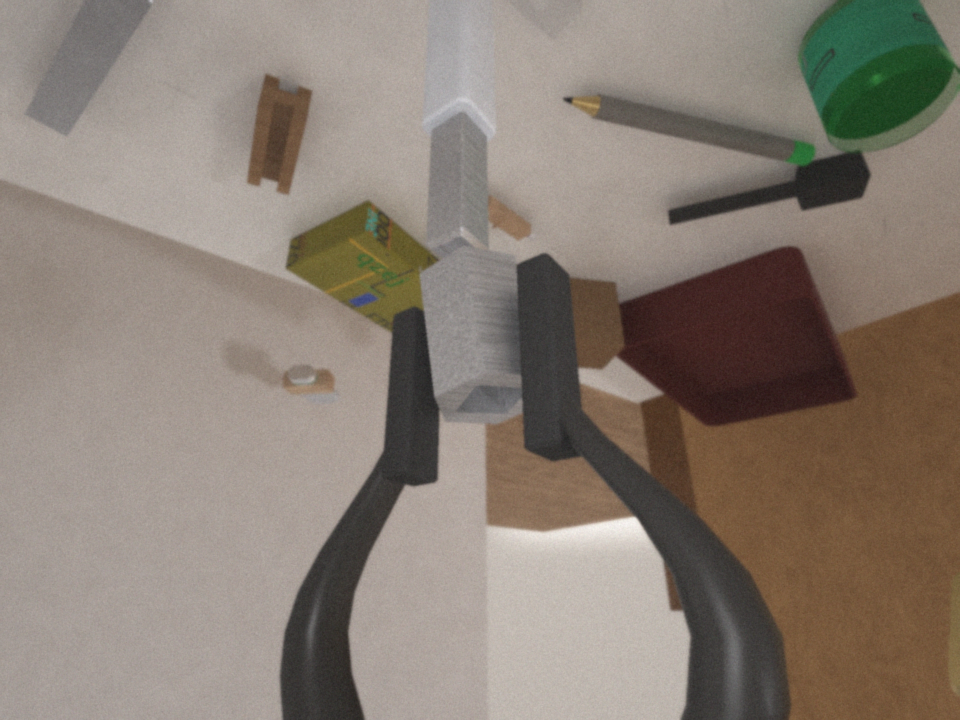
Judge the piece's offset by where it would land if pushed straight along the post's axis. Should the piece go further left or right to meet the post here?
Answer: left

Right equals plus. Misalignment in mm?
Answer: 2.6 mm

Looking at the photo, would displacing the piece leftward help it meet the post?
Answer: Yes

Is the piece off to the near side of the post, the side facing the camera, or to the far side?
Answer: near

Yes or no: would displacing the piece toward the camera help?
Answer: No

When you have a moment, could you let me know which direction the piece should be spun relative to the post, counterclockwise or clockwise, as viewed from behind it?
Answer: Clockwise

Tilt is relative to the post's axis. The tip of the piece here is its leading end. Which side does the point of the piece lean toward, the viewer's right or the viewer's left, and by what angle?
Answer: The viewer's left, 8°

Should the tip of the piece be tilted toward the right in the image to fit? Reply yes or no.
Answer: yes

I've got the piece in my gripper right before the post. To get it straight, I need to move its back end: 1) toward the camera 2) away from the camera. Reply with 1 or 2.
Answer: 2

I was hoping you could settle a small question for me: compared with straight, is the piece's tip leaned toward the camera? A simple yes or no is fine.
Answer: No

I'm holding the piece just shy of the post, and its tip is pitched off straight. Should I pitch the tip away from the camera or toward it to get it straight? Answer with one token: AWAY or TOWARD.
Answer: TOWARD
